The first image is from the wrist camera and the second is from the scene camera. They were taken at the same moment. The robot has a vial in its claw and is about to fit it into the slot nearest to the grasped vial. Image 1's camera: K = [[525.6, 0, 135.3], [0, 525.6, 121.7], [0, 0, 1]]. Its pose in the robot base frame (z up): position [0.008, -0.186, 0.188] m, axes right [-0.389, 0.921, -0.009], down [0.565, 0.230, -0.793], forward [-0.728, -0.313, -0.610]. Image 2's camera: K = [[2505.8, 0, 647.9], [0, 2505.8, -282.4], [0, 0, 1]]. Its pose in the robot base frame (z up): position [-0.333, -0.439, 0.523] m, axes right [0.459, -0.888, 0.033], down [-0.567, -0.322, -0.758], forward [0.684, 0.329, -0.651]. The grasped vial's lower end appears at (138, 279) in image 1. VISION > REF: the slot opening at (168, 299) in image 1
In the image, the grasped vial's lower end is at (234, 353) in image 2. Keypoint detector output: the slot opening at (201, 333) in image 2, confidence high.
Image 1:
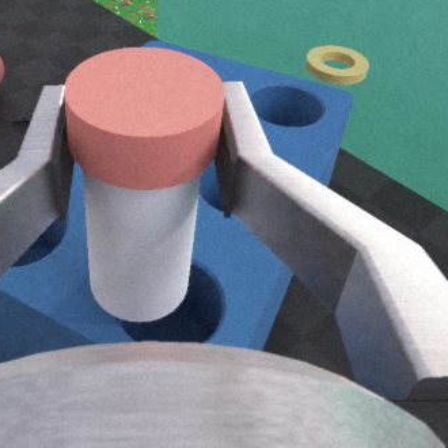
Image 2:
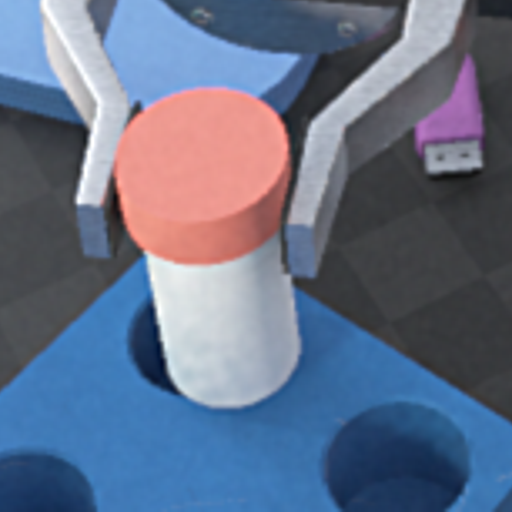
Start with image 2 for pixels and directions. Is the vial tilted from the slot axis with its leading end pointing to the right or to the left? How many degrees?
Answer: right, 1°

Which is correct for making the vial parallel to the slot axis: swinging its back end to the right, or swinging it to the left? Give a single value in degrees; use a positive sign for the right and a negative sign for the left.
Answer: 1

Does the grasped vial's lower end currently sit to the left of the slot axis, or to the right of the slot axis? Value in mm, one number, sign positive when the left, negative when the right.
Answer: -6.4

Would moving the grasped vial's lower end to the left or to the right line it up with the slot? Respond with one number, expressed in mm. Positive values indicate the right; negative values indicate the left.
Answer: -6.4

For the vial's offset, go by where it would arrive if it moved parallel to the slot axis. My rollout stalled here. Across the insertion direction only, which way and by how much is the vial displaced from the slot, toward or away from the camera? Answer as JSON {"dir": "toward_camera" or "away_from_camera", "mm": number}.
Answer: {"dir": "toward_camera", "mm": 7.9}

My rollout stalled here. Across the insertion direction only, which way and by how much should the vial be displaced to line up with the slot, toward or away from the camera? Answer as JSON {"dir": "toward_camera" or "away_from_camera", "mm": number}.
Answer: {"dir": "away_from_camera", "mm": 7.9}
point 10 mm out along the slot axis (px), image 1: (169, 278)
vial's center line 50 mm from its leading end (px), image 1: (142, 150)
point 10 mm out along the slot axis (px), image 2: (197, 306)
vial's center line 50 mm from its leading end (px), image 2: (210, 209)
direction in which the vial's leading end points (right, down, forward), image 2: [-0.01, 0.76, 0.65]
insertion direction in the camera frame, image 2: [-0.03, 0.76, 0.65]
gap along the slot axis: 1.6 mm
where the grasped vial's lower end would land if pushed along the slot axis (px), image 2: (234, 358)
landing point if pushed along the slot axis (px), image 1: (139, 283)

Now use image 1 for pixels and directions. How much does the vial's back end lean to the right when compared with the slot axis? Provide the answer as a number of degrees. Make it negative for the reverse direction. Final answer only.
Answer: 1

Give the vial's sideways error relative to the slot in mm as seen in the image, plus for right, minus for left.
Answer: -8.7 mm
